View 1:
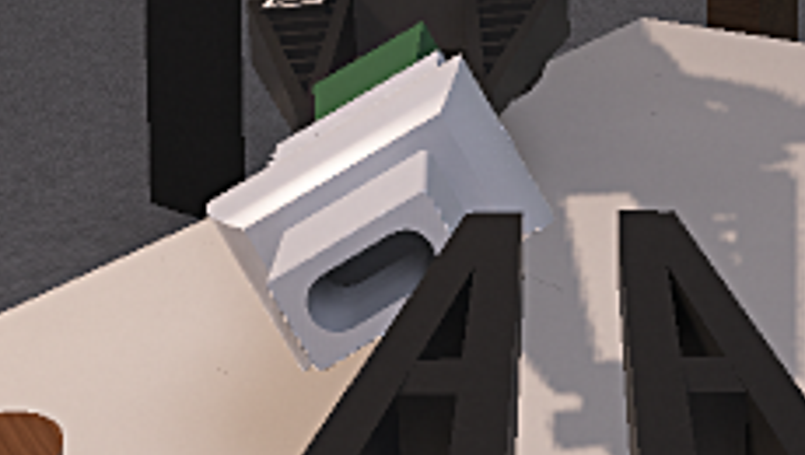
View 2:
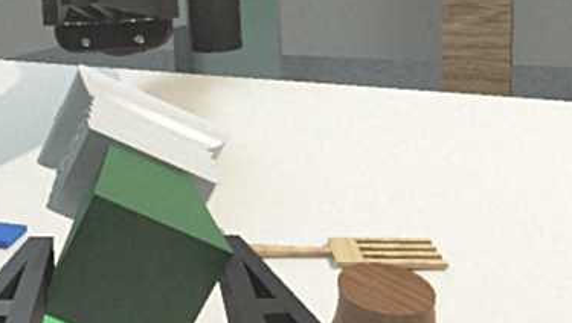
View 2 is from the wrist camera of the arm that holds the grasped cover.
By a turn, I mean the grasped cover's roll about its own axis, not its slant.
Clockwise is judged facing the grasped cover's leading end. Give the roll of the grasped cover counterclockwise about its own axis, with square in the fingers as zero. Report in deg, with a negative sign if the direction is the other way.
+26
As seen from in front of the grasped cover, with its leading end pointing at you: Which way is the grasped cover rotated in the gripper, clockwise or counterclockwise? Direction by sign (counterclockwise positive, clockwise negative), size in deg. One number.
+26
